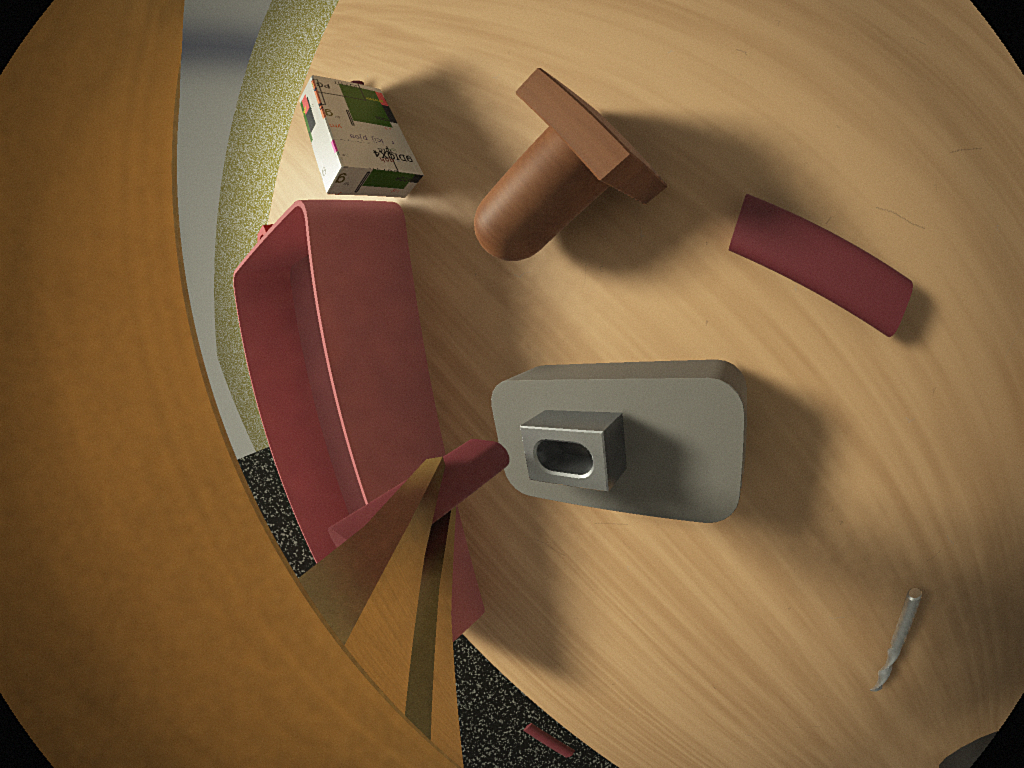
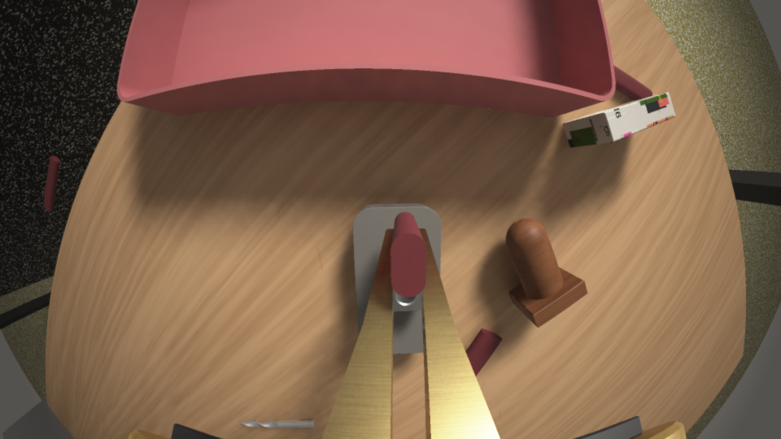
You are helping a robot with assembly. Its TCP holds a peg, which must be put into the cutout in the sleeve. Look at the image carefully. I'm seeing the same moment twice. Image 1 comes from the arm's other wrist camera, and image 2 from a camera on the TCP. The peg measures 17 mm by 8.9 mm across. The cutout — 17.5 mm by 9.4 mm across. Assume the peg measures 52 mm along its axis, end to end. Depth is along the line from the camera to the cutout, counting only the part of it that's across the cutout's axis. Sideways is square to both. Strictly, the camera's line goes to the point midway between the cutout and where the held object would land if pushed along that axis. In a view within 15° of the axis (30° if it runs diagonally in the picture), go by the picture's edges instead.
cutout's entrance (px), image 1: [562, 458]
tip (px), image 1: [487, 453]
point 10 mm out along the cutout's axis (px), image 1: [542, 475]
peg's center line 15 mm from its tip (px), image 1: [453, 476]
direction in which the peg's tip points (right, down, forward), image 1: [0.59, -0.32, 0.74]
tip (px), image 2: [405, 231]
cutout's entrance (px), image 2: [406, 286]
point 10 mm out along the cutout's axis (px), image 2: [408, 294]
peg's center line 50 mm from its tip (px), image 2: [408, 264]
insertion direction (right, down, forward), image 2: [-0.03, -0.14, 0.99]
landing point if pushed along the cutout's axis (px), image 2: [404, 231]
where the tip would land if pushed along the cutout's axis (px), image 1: [490, 451]

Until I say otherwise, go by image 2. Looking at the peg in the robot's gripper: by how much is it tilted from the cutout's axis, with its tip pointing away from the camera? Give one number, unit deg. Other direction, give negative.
+1

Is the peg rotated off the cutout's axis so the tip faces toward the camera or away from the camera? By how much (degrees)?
away, 1°

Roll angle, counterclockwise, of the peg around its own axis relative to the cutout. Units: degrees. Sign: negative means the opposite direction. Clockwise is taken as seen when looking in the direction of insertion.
0

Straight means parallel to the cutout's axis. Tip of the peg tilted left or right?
Right

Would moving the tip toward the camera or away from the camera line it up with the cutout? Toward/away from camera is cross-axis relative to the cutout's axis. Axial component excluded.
away

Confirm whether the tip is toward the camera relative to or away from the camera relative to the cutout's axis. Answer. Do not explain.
toward
